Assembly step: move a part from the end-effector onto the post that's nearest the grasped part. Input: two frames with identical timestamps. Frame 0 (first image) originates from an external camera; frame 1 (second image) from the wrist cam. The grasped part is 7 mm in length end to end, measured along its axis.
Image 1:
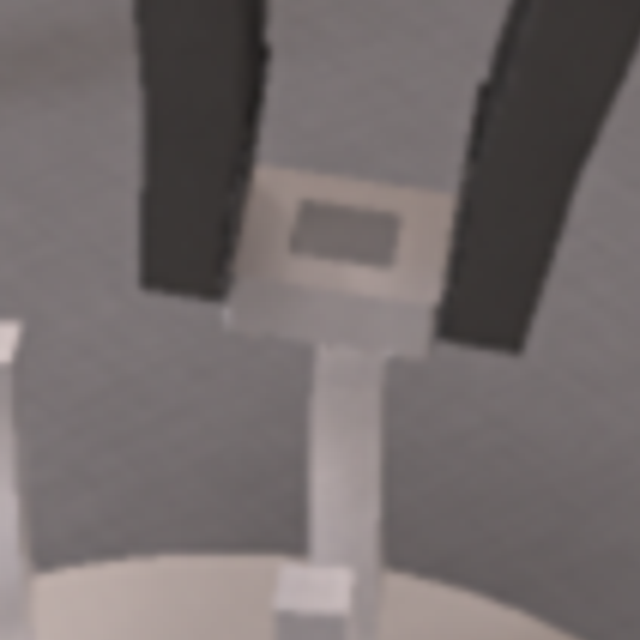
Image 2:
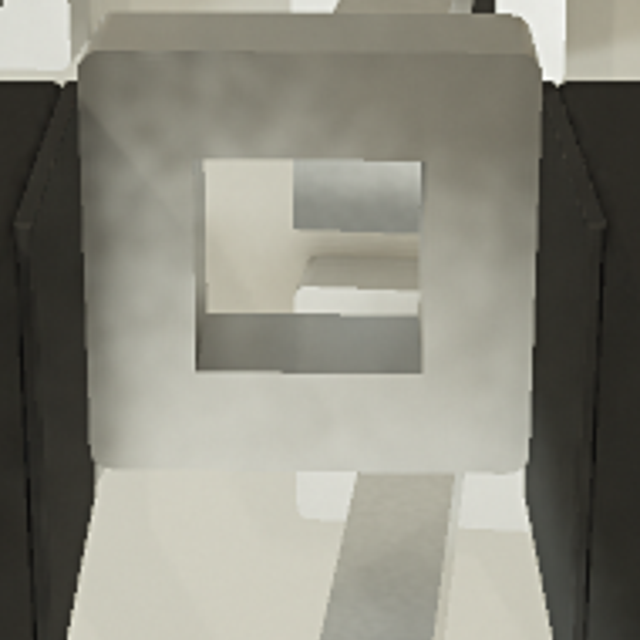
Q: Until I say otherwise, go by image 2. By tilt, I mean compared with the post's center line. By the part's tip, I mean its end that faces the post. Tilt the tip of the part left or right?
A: Right
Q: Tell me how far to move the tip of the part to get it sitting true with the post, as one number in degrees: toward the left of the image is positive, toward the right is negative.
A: -6°
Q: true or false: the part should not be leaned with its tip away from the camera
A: true
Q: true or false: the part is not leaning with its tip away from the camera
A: false
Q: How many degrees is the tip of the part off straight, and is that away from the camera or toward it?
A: 2°, away from the camera
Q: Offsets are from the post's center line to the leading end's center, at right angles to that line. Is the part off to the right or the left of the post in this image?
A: The left
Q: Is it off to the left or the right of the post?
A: left
